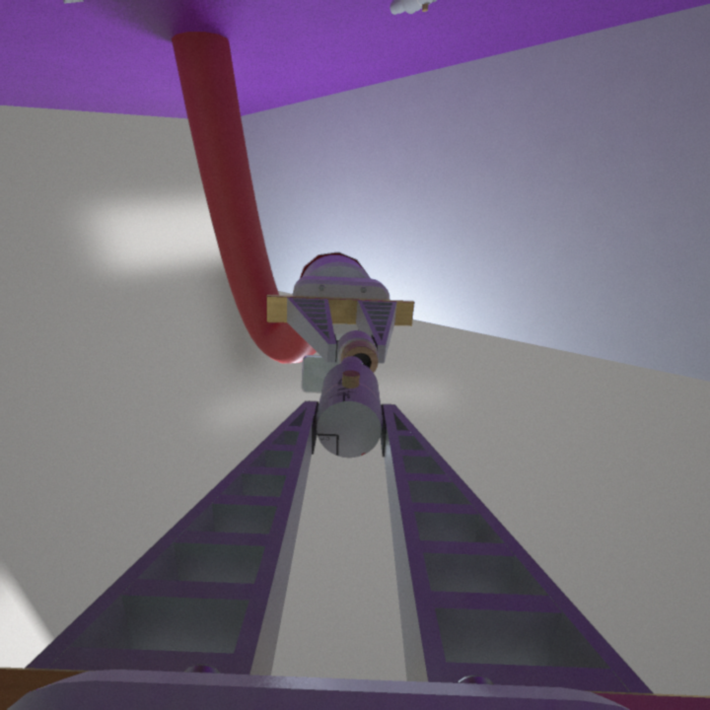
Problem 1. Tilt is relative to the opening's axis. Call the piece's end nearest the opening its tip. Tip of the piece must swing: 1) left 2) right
1

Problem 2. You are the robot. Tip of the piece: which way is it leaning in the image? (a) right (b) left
a

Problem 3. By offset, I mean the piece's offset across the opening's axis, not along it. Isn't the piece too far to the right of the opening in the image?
No

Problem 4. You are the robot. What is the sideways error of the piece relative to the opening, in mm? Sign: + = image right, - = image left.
-5.0 mm

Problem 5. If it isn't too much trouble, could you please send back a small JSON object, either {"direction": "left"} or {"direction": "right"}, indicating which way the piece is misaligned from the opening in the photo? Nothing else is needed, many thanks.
{"direction": "left"}

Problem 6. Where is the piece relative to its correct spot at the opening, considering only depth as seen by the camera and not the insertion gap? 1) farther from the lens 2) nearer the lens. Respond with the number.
2

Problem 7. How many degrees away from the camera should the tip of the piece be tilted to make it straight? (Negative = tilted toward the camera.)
-3.3°

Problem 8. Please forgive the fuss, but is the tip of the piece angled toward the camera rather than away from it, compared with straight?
No

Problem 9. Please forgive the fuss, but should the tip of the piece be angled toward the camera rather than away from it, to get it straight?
Yes
